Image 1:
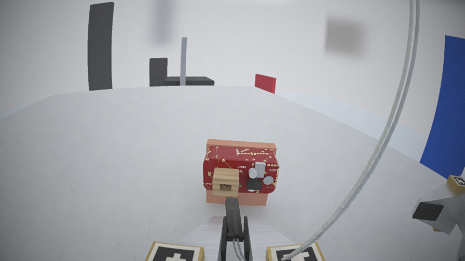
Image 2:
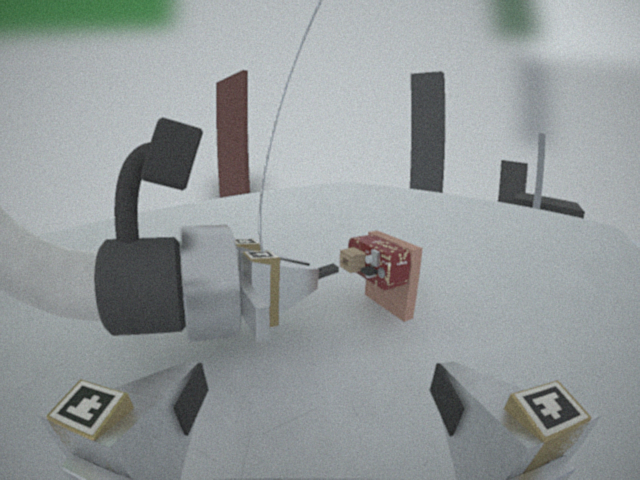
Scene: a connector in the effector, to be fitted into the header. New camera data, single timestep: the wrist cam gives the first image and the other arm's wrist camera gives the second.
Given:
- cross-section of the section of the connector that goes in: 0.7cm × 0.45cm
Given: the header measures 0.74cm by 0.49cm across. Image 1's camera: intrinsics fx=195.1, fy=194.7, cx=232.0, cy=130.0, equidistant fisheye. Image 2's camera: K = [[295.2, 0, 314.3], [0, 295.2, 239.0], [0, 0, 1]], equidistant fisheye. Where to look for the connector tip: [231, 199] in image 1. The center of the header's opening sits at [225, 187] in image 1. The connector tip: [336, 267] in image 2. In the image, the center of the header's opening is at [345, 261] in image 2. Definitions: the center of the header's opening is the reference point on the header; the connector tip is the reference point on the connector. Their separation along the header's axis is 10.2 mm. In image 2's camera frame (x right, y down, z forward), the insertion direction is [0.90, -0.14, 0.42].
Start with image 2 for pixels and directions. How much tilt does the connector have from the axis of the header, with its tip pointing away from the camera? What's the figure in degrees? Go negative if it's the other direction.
3
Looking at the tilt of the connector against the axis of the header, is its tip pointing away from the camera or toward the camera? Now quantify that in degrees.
away, 3°
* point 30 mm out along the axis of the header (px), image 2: [308, 268]
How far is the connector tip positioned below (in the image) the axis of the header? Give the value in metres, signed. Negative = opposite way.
0.0030
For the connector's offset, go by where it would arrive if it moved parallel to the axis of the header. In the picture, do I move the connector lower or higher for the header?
Move it higher in the picture.
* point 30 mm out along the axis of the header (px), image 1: [222, 222]
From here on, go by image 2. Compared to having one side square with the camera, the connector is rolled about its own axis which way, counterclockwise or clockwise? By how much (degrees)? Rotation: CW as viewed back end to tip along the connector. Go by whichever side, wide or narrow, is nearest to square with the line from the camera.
Hard to tell from this view: somewhere between 48° clockwise and 1° clockwise. I'd look again from closer, or from another side.
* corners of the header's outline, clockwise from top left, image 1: [219, 183], [231, 184], [231, 190], [219, 190]
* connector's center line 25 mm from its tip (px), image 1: [234, 234]
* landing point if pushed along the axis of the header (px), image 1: [231, 189]
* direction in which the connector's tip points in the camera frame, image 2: [0.85, -0.23, 0.48]
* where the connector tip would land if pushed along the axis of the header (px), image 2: [348, 265]
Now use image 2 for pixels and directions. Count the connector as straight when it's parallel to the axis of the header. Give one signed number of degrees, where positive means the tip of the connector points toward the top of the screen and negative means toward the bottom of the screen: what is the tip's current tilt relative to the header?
6
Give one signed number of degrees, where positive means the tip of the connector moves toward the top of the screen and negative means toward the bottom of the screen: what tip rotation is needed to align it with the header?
-6
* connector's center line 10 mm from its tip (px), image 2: [324, 271]
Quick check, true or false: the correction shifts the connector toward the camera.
False
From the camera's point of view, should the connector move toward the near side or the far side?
Toward the far side.
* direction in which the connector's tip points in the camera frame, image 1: [-0.07, -0.42, 0.90]
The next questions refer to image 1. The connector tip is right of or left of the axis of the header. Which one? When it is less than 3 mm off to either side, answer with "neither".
right
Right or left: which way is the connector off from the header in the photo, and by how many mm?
Right, 4.1 mm
